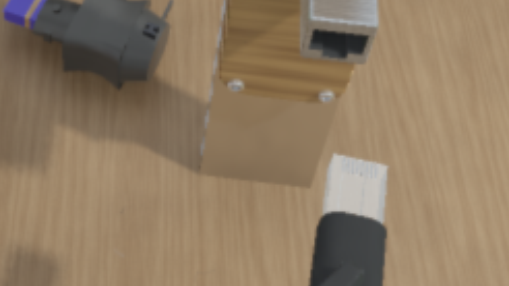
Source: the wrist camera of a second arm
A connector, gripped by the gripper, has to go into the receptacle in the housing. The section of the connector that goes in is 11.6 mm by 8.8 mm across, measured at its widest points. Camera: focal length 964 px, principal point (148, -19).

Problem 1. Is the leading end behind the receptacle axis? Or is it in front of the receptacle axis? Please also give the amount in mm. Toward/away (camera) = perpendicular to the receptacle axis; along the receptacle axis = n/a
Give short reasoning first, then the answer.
Leading end at (357, 166), receptacle at (338, 42)
Gap along the axis ≈ 24.3 mm
Pushed straight in, it lands at (354, 76)
Its miss has a component of 34.3 px away from the viewer
Scale that way ≈ 2.66 px/mm
Offset = 34.3 / 2.66 = 12.9 mm
So: 12.9 mm behind
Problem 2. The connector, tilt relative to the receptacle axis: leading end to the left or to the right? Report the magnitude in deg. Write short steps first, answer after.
Leading end at (357, 166)
20 mm back along its center line: (348, 250)
If it were straight, that would be at (359, 252)
The difference has a component of 10.9 px to the left
At about 5.01 px/mm, that's 10.9 / 5.01 = 2.2 mm
Its rear end leans asin(2.2 / 20) = 6° that way, so its leading end points to the right
So: 6° right
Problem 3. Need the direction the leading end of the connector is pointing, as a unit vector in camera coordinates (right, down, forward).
[0.23, -0.73, 0.64]
